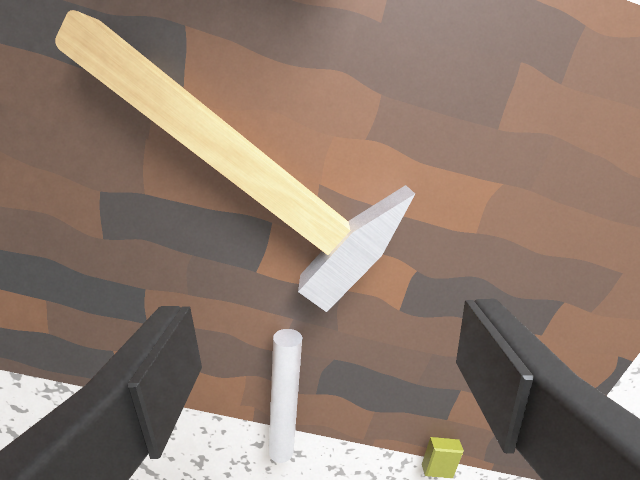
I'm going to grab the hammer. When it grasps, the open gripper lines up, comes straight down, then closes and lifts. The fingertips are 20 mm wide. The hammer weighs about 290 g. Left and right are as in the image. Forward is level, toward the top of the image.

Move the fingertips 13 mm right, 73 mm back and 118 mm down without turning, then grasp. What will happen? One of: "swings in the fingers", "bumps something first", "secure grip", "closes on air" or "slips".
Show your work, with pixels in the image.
Open fingertips: (292, 316) and (395, 314)
Their height above the table: 5 mm
Way in: clear.
Between the pads: nothing. They close 4 mm to the side of it.
Answer: closes on air

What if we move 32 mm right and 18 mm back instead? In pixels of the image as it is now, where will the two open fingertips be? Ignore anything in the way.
(319, 389) and (565, 384)

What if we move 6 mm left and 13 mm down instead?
(192, 308) and (421, 303)

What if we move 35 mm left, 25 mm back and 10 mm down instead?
(110, 382) and (326, 378)

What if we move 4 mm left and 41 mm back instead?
(202, 446) and (427, 443)
